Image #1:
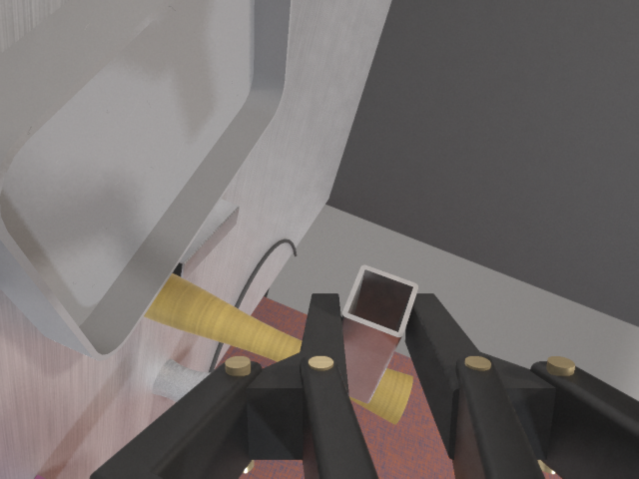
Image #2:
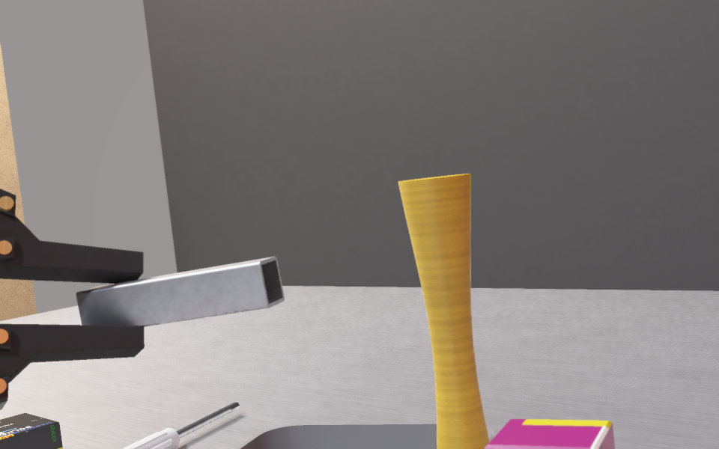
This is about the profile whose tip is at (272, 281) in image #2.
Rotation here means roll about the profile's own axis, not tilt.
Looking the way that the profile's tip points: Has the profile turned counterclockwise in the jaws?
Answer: No
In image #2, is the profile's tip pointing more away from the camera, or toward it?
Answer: Toward
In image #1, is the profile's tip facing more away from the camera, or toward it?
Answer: Away
